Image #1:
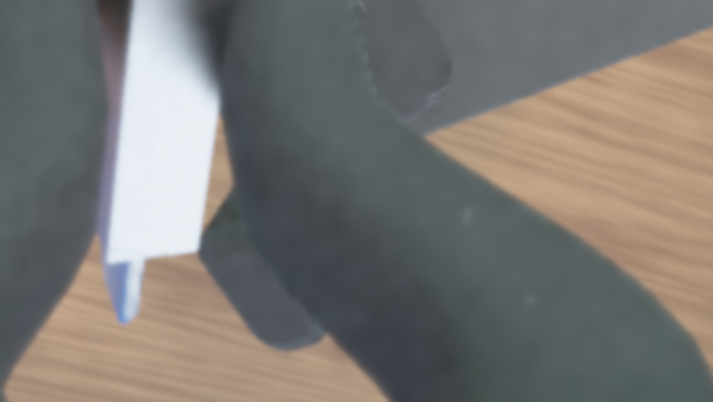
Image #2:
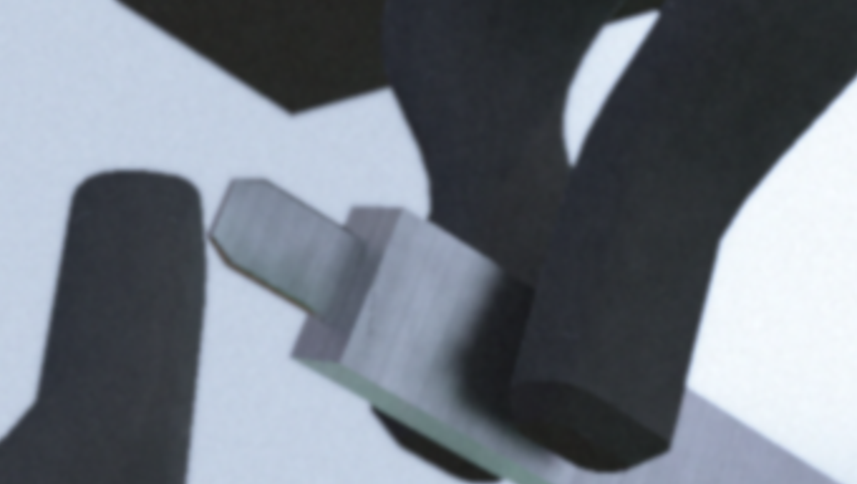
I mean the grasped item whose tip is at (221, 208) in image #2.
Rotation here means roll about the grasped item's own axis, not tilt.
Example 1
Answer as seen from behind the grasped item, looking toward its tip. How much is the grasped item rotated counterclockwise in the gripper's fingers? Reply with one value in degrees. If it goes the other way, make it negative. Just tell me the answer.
10

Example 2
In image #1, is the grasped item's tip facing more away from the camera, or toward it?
Away

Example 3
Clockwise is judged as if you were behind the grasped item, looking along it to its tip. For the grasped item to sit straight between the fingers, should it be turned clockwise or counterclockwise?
Clockwise

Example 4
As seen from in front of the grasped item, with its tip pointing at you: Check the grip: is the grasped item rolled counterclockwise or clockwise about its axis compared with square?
Clockwise
